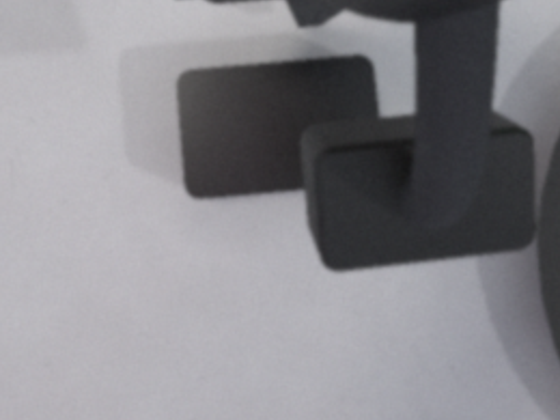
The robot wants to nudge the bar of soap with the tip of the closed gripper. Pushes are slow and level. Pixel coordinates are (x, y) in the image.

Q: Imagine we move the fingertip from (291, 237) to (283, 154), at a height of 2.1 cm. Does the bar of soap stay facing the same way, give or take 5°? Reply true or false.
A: true

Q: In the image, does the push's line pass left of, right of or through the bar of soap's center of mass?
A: Through it

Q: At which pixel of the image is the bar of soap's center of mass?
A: (278, 126)

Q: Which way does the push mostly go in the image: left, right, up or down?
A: up
